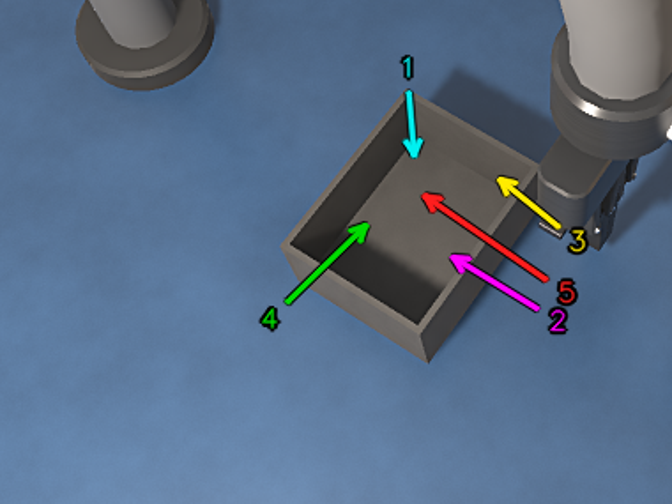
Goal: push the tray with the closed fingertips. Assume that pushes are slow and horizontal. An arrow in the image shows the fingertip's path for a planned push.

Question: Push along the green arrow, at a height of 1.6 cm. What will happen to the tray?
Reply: It slides, and turns clockwise by about 20° (seen from above).
